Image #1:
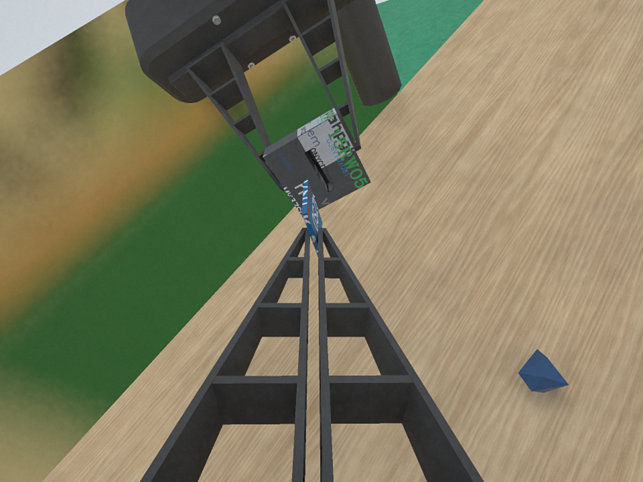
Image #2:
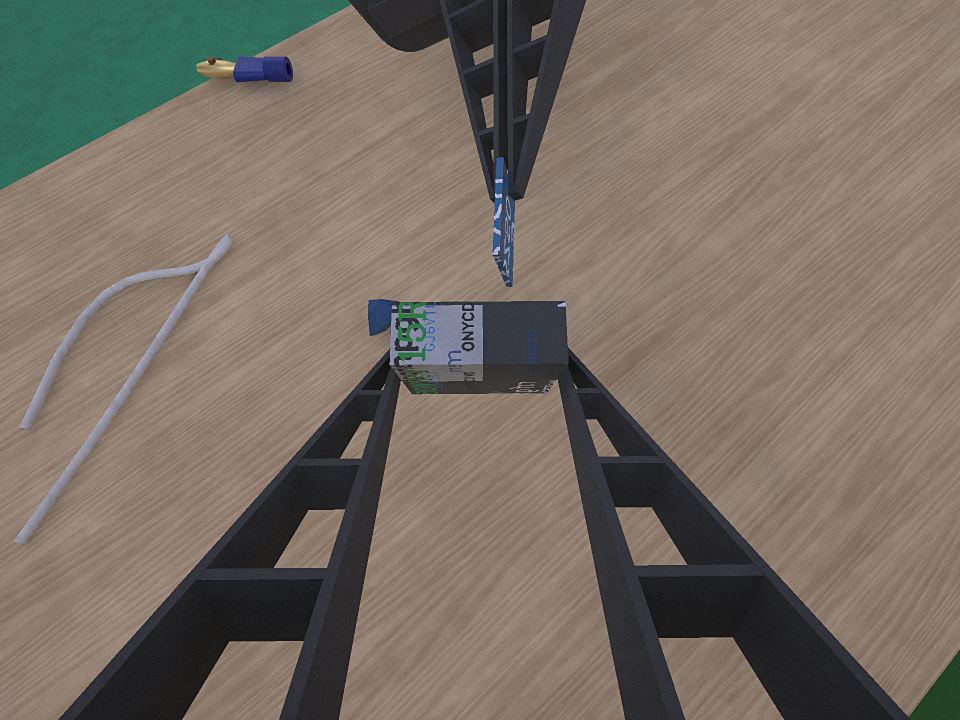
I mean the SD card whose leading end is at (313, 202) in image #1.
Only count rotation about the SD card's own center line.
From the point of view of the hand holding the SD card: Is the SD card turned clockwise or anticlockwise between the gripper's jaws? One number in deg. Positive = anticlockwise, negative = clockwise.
17
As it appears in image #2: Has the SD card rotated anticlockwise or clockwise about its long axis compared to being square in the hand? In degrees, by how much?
Clockwise, 17°
